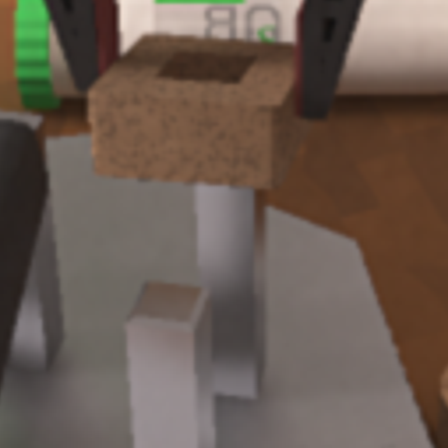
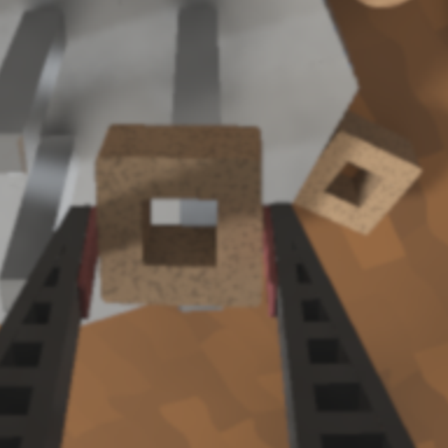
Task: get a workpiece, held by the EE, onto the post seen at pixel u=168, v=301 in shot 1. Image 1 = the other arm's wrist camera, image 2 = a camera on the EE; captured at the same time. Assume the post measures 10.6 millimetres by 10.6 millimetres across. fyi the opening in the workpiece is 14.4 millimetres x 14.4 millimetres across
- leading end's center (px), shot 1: [209, 147]
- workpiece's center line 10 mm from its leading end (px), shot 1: [207, 94]
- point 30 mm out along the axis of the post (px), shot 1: [161, 145]
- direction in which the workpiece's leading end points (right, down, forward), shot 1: [-0.05, 0.93, 0.36]
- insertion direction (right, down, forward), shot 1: [-0.09, 0.84, 0.54]
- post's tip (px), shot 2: [200, 297]
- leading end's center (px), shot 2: [185, 193]
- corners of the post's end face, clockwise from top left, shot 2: [181, 284], [218, 284], [218, 310], [182, 311]
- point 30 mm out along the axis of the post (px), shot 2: [199, 416]
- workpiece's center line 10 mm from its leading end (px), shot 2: [181, 219]
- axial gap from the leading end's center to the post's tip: 5.0 mm
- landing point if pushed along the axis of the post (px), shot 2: [185, 178]
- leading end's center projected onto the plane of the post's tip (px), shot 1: [209, 170]

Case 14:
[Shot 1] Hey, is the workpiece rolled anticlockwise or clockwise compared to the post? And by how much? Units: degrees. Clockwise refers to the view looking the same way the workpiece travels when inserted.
0°

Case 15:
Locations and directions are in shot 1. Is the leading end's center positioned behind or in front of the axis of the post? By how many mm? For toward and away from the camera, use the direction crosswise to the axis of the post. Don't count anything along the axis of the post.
behind, 34.8 mm

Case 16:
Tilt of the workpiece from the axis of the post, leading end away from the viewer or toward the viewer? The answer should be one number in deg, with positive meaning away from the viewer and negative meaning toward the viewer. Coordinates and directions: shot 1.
-12

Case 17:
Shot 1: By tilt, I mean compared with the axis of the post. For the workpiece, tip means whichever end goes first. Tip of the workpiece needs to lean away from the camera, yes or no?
Yes

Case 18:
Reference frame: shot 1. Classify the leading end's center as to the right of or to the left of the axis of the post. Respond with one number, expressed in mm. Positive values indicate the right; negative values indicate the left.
7.4

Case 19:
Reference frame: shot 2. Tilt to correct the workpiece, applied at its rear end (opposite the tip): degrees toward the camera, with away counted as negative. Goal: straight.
-12°

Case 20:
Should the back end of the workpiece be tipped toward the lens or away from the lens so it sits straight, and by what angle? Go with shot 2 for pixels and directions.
Away from the lens, 12°
